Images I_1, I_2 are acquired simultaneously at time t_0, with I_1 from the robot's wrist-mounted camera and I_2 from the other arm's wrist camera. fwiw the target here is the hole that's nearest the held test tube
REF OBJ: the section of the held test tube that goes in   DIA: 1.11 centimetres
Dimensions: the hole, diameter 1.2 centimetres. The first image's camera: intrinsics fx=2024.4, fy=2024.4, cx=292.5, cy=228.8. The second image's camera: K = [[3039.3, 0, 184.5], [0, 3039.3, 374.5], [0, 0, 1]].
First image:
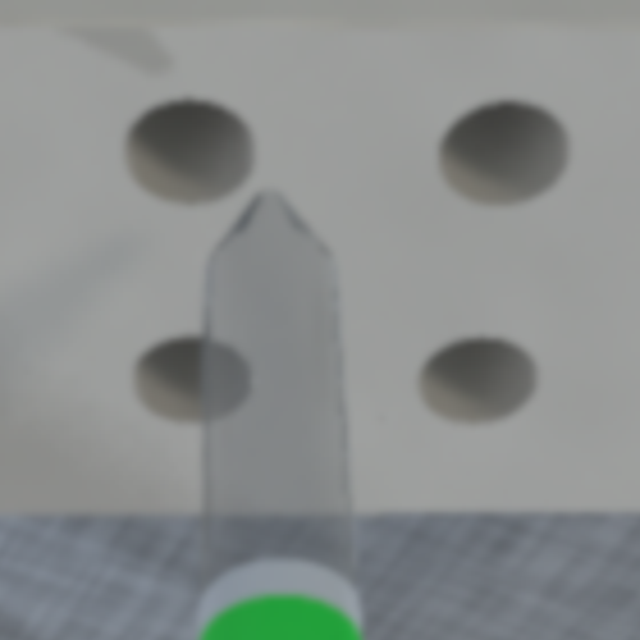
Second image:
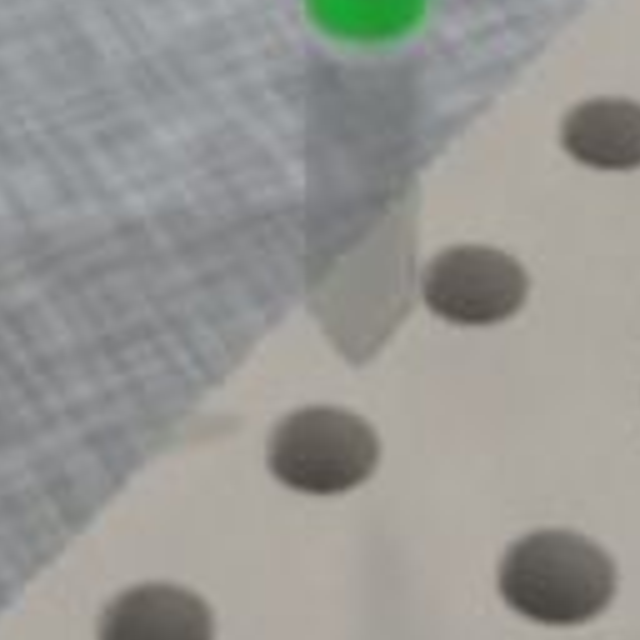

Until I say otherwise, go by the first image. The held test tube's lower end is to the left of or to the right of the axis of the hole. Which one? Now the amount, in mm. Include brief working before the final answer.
Tip at [269, 201], hole at [190, 153]
Gap along the axis ≈ 7.5 mm
Pushed straight in, it lands at [268, 149]
Its miss has a component of 78.1 px to the right
Scale that way ≈ 11.15 px/mm
Offset = 78.1 / 11.15 = 7.0 mm
=> right, 7.0 mm
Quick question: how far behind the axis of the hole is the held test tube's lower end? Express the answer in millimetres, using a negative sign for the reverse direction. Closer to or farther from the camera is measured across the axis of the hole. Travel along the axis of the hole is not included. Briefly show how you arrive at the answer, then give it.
The first image: tip at [269, 201], hole at [190, 153]
The second image: tip at [358, 357], hole at [321, 449]
Let g be the gap along the axis, d the offset away from the first image's camera, and s the offset to the right in the first image
s ≈ 7.0 mm
In the first image it looks 4.1 mm out along the axis: 0.61 g + 0.79 d - 0.03 s = 4.1
In the second image it looks 9.4 mm out along the axis: 0.64 g - 0.44 d + 0.63 s = 9.4
Solving: g = 7.5 mm, d = -0.4 mm
=> -0.4
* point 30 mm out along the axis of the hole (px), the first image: [184, 386]
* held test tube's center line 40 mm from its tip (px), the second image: [364, 69]
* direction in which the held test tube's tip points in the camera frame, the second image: [0.03, 0.66, 0.75]
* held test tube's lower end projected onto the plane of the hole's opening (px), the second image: [357, 405]
